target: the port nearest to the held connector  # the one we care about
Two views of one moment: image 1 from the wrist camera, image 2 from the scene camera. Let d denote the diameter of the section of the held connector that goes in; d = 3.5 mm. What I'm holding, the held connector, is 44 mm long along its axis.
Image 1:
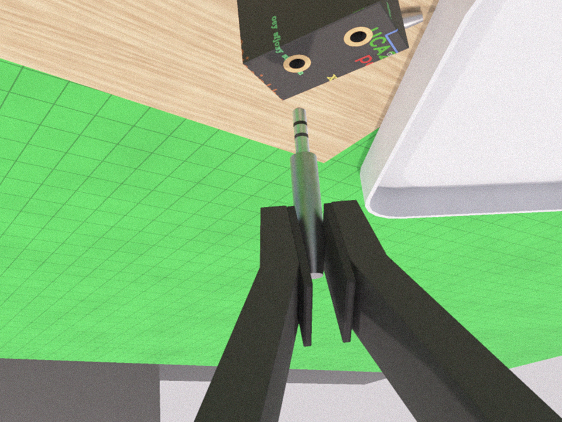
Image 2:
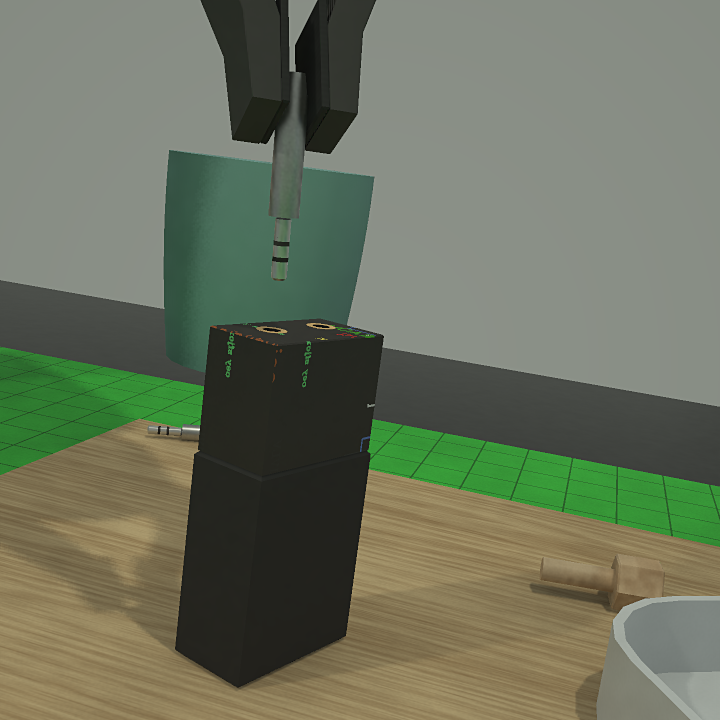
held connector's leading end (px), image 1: (298, 110)
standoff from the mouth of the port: 12 mm
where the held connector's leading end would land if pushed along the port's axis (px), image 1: (293, 71)
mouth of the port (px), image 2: (271, 330)
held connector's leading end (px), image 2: (278, 280)
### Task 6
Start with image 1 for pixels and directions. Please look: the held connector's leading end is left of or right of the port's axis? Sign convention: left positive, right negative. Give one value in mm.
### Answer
1
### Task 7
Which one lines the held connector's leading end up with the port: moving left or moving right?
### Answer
right
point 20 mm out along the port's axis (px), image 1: (306, 129)
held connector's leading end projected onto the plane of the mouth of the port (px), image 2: (272, 332)
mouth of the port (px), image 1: (297, 63)
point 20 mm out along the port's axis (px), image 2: (281, 242)
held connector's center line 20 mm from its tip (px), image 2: (285, 188)
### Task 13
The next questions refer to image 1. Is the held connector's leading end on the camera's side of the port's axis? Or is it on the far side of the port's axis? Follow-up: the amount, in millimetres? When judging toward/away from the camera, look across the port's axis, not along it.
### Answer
3 mm to the far side
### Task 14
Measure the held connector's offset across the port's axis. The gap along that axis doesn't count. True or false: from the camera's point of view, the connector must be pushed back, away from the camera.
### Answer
False
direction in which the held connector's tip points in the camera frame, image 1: [-0.07, -0.91, 0.40]
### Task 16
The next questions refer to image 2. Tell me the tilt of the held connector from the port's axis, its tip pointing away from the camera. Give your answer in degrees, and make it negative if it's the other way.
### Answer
1.2
